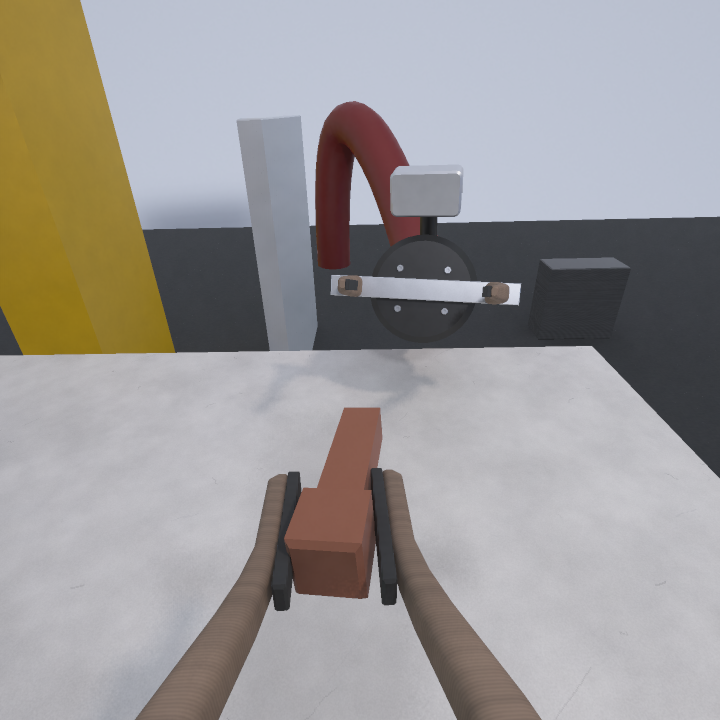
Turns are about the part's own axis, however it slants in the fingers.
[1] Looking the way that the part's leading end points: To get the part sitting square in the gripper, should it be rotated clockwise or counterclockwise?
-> clockwise
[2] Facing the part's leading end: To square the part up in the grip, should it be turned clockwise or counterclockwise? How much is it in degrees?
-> 4° counterclockwise
